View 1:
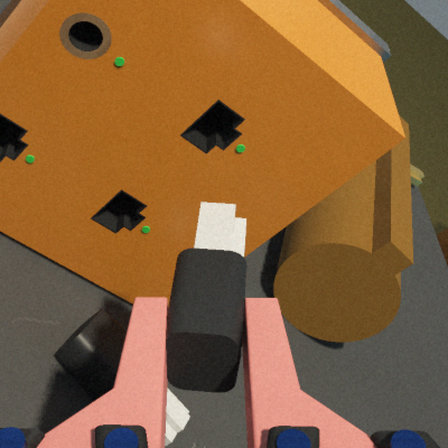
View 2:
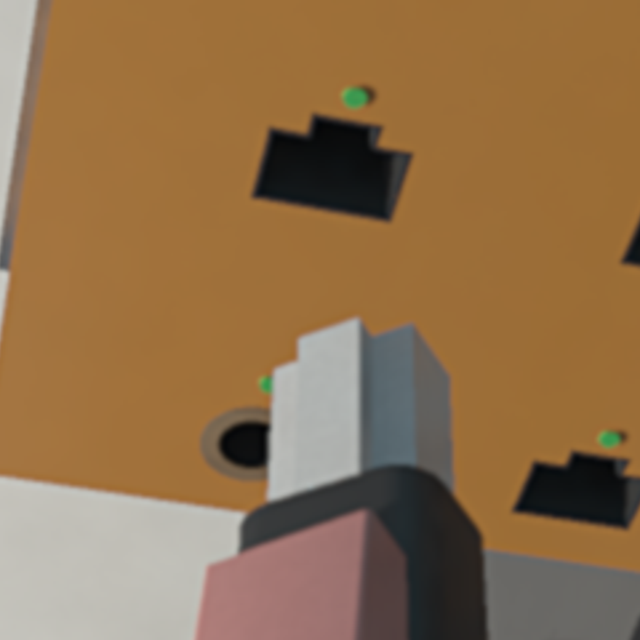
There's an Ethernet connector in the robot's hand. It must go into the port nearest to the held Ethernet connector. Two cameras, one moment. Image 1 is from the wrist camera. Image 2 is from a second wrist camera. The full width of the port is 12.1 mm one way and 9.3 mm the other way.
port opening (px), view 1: (212, 127)
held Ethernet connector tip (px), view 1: (217, 225)
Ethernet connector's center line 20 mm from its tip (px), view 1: (209, 299)
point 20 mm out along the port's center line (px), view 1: (211, 187)
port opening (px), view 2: (331, 175)
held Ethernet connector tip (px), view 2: (362, 370)
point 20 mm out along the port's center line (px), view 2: (336, 324)
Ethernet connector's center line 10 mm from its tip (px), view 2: (361, 473)
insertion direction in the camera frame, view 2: [-0.02, -0.66, 0.75]
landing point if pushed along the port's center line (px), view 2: (351, 152)
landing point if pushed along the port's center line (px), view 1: (218, 137)

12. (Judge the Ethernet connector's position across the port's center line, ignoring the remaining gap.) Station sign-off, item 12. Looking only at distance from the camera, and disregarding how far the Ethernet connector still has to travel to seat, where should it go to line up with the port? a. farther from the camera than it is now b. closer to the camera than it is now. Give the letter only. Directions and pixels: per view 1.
b

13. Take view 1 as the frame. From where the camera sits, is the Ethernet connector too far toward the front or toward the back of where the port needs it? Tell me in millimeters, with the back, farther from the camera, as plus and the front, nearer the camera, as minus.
+3 mm

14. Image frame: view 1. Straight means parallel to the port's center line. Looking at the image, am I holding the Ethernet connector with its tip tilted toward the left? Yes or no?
No

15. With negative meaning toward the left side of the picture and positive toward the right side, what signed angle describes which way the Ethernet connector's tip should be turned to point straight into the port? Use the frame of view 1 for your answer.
-4°

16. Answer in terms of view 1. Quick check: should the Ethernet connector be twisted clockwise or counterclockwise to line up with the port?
clockwise

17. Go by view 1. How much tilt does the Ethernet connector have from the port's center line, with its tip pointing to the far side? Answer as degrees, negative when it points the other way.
4

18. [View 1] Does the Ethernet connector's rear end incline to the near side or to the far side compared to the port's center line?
near side

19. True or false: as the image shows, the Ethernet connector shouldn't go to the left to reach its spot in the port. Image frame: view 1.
False

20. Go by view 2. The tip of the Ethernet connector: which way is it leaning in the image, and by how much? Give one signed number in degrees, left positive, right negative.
-2°
